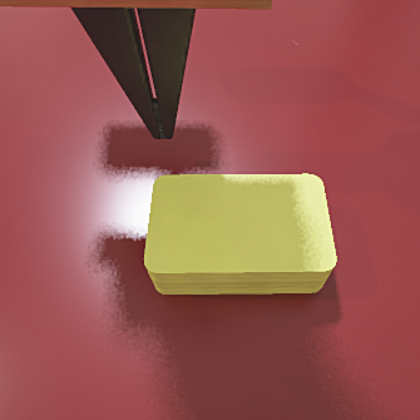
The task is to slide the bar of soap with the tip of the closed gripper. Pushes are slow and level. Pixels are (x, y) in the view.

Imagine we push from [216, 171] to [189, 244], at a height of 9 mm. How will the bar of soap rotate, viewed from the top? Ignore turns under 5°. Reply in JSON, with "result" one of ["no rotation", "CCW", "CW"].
{"result": "CCW"}
